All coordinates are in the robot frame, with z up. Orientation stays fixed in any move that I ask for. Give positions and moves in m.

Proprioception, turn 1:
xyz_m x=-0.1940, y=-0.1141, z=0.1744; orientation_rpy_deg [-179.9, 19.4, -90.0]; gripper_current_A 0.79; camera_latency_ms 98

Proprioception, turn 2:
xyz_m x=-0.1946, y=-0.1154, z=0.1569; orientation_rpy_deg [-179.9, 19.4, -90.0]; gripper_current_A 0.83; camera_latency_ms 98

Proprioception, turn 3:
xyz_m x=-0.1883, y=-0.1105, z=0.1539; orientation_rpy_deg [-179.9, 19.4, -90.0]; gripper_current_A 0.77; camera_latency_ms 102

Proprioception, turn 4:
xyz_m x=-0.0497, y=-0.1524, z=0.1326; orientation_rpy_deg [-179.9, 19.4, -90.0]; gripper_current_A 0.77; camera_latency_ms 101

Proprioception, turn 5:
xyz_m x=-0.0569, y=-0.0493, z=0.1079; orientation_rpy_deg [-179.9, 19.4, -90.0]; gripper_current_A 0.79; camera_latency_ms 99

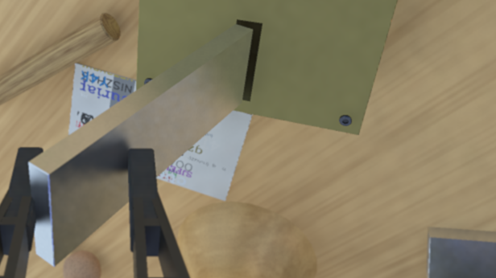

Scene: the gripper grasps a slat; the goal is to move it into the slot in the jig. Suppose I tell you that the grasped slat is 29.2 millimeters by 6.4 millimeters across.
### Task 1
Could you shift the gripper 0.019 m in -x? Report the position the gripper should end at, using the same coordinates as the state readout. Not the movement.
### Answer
x=-0.0759, y=-0.0493, z=0.1079
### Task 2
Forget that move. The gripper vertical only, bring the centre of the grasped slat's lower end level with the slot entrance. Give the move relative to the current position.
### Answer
x=0.0000, y=0.0000, z=-0.0024
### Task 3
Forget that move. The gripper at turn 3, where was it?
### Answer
x=-0.1883, y=-0.1105, z=0.1539
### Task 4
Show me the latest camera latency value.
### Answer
99 ms
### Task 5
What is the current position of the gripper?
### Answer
x=-0.0569, y=-0.0493, z=0.1079
